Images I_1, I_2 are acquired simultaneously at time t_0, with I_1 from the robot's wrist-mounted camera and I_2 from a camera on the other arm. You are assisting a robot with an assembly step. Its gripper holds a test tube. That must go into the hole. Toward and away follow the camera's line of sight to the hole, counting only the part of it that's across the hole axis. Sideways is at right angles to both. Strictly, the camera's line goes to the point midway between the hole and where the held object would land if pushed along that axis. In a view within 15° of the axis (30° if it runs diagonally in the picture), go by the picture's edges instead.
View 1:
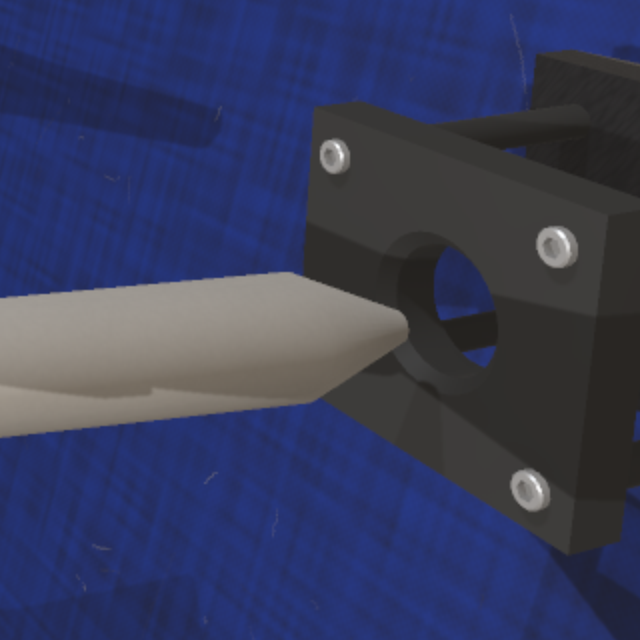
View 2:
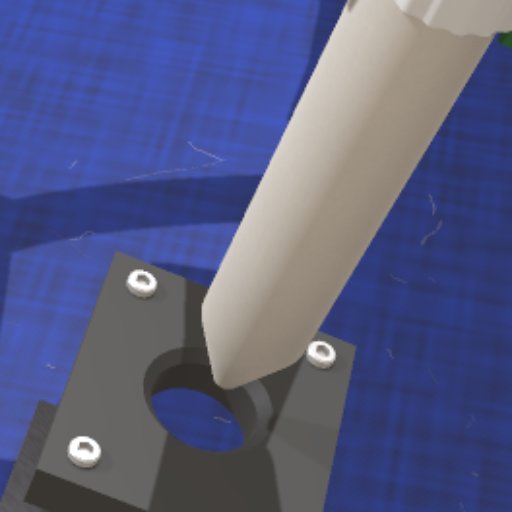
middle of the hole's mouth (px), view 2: (208, 399)
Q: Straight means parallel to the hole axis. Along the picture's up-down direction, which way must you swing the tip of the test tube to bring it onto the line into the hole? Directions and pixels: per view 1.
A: Upward
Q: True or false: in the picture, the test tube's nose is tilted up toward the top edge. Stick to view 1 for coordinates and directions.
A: False
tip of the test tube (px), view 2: (226, 377)
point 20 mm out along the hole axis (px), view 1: (303, 337)
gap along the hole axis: 5.5 mm
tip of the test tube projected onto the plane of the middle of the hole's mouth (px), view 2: (214, 401)
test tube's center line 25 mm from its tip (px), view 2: (280, 278)
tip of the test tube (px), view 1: (398, 326)
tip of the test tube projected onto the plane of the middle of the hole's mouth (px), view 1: (433, 319)
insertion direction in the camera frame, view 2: [-0.29, 0.58, 0.76]
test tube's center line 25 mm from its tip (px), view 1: (214, 345)
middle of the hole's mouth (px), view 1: (433, 312)
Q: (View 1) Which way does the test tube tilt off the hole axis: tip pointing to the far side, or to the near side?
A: near side
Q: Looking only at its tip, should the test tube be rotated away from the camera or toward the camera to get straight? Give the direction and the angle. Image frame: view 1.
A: Away from the camera, 6.6°
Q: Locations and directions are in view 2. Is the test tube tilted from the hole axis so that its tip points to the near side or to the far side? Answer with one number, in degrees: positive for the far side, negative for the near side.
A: +8.0
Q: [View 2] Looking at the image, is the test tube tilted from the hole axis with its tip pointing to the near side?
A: no
